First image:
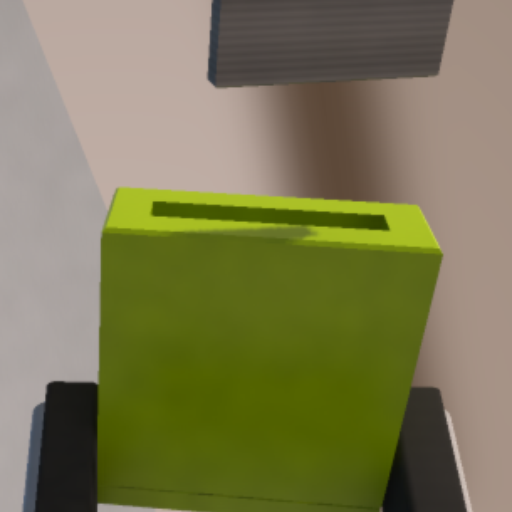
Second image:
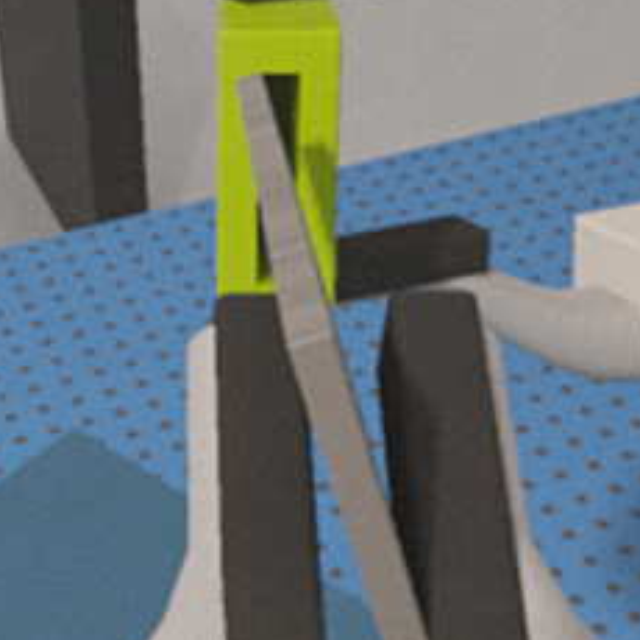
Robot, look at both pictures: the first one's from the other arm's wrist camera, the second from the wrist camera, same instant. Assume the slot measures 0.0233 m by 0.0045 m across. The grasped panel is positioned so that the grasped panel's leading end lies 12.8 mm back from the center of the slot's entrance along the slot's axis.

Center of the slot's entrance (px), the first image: (268, 215)
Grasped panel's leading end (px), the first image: (323, 79)
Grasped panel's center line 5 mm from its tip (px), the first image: (331, 19)
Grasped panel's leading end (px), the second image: (279, 178)
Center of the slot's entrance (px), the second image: (277, 181)
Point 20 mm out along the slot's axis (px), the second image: (281, 231)
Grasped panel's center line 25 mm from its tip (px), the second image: (298, 254)
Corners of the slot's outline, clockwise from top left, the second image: (258, 72), (300, 72), (295, 284), (255, 284)
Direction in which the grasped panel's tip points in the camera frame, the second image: [0.04, -0.41, 0.91]
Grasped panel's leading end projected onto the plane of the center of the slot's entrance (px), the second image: (276, 150)
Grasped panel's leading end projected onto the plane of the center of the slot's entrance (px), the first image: (303, 217)
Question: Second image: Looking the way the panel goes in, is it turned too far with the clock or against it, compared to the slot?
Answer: Against it
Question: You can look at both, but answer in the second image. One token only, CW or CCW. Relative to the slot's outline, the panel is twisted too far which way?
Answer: CCW
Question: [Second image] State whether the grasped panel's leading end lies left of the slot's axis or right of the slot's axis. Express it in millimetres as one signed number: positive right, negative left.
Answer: -0.2
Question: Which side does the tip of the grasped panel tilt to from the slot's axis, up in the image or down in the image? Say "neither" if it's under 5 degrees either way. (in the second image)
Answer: neither
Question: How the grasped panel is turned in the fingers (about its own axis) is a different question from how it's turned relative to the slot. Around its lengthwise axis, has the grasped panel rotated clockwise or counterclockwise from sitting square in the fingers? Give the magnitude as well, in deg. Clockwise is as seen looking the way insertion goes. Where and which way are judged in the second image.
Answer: Counterclockwise, 18 degrees
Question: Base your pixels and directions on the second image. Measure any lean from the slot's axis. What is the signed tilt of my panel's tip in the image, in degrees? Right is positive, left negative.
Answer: -3°
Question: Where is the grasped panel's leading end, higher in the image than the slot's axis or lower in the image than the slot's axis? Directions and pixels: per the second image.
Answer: Higher
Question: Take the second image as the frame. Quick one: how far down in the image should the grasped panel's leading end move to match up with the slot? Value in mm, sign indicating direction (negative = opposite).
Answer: 3.4
